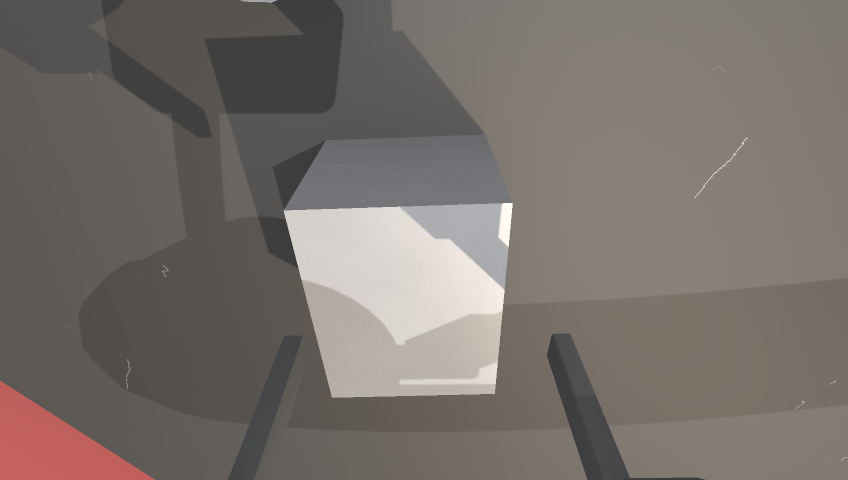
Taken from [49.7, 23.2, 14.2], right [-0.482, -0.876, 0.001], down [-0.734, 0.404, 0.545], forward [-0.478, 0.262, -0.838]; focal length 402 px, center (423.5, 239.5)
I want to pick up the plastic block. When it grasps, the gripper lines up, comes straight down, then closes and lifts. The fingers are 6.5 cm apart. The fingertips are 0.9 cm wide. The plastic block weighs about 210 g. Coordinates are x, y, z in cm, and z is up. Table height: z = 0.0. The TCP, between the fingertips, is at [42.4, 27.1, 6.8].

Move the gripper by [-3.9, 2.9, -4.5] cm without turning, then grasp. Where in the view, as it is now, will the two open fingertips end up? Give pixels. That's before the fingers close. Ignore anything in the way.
[333, 343] and [485, 341]

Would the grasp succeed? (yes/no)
no
